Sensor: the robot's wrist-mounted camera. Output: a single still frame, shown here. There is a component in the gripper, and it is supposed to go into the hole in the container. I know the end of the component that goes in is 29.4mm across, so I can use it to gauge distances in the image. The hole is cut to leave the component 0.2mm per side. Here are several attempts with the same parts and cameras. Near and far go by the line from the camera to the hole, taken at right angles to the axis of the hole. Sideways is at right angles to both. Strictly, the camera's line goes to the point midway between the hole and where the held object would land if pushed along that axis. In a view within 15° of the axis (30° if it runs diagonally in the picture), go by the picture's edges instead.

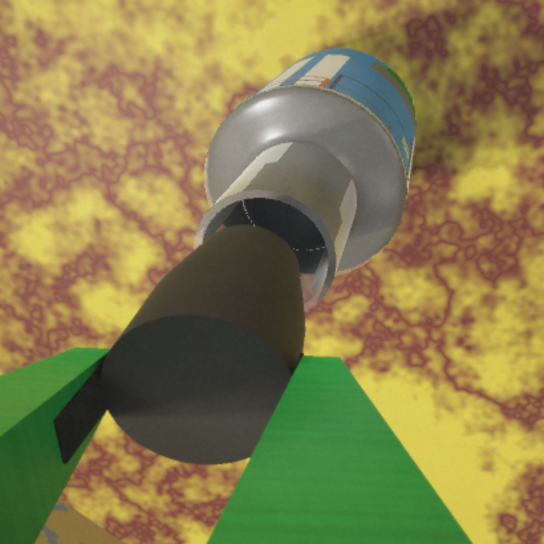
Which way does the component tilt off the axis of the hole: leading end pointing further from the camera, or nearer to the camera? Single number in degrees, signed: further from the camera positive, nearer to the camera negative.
-2
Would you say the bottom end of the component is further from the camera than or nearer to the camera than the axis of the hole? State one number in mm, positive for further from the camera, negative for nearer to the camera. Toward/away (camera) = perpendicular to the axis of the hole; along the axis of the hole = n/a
-1.9
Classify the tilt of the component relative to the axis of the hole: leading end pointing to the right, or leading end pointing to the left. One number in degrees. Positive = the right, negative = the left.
-5
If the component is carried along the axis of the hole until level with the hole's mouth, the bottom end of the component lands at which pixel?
(262, 247)
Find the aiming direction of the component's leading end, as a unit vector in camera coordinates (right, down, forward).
[-0.04, -0.44, 0.90]
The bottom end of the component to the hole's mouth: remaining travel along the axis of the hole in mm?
12.1 mm

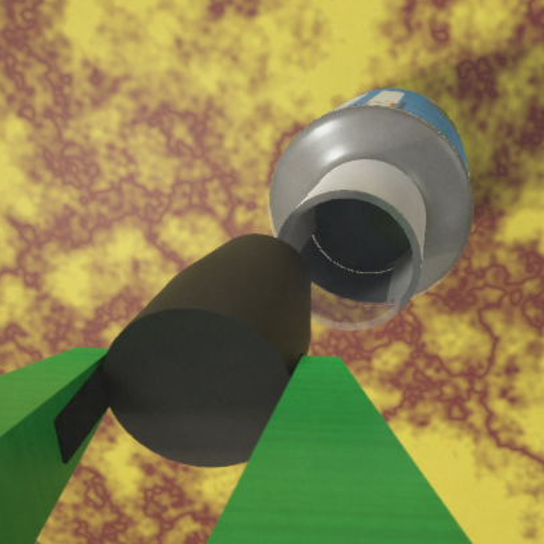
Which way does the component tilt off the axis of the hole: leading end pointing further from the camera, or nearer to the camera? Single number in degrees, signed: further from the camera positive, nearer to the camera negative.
-6
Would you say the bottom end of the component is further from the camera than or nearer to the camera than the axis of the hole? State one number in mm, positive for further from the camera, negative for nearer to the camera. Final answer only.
11.3
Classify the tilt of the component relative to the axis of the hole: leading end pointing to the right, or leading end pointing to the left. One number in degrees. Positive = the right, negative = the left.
-4
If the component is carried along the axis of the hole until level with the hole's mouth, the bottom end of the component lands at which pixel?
(268, 269)
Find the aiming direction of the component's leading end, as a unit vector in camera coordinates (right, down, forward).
[0.02, -0.37, 0.93]
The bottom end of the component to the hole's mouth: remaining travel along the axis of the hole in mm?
6.9 mm

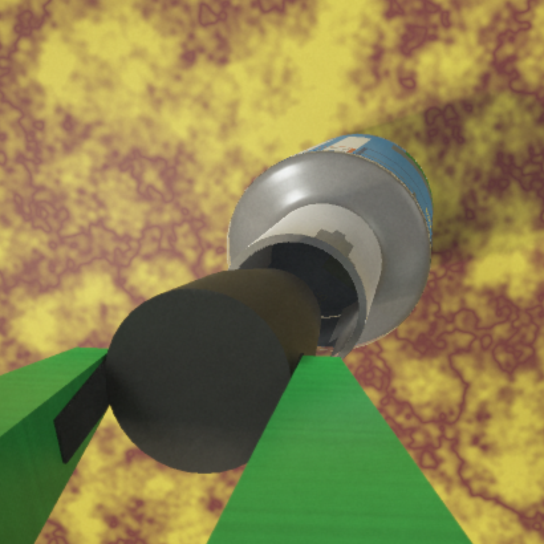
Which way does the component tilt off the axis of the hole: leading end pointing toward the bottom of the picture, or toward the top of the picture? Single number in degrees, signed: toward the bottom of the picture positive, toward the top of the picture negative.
4
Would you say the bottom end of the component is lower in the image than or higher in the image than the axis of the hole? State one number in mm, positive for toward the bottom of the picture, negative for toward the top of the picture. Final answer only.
1.4
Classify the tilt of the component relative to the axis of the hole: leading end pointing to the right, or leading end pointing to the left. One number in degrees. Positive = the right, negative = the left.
3
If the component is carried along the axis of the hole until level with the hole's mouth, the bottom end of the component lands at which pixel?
(276, 311)
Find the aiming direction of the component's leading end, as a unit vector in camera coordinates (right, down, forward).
[0.08, -0.12, 0.99]
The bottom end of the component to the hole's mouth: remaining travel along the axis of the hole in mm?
4.0 mm

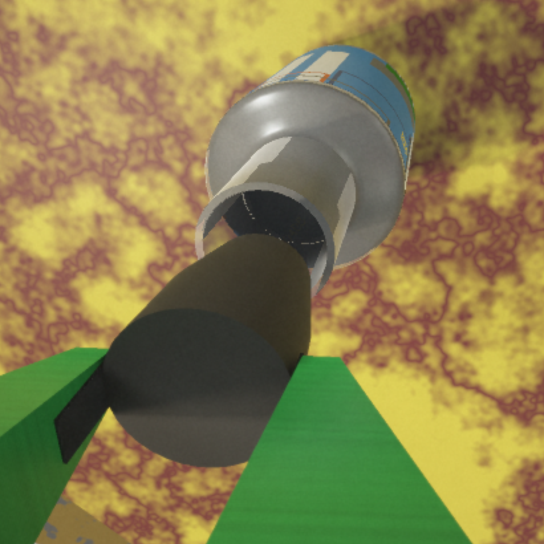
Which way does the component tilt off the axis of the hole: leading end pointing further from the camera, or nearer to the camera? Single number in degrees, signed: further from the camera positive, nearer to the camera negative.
0
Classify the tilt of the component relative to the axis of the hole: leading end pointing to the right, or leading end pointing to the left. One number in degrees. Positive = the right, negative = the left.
0
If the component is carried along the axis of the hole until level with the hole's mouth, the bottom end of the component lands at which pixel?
(276, 251)
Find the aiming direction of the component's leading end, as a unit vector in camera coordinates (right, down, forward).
[0.02, -0.37, 0.93]
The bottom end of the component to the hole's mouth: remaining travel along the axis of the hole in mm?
14.8 mm
